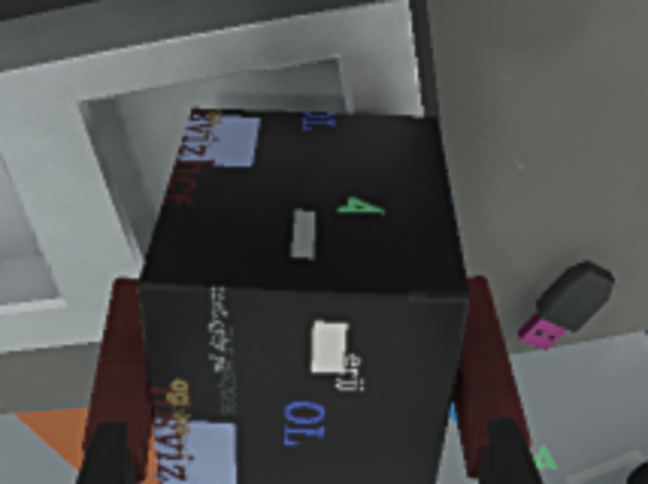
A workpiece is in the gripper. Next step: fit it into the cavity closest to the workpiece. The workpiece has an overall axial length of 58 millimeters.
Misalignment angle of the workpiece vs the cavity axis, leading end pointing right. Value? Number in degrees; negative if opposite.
5
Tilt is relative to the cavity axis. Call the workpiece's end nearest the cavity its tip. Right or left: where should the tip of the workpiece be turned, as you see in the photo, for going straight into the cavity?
left
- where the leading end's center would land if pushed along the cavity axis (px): x=309, y=193
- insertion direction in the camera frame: [-0.01, -0.54, 0.84]
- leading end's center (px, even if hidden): x=311, y=213
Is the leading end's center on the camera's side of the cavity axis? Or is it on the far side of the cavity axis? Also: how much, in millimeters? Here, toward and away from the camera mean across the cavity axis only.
far side, 2 mm
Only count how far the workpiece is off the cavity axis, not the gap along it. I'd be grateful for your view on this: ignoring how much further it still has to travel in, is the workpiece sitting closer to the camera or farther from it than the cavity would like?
farther
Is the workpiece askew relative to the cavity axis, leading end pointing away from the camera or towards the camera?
away
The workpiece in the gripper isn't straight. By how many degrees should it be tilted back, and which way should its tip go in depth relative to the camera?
5°, tip toward the camera
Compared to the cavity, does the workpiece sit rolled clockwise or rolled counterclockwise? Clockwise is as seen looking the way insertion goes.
clockwise
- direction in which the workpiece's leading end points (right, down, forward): [0.07, -0.47, 0.88]
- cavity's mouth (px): x=236, y=186
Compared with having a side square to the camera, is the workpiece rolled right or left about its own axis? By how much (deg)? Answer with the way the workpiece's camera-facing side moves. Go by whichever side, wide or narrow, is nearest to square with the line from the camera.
left, 1°
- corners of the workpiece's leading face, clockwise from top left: x=195, y=109, x=433, y=117, x=413, y=304, x=203, y=295
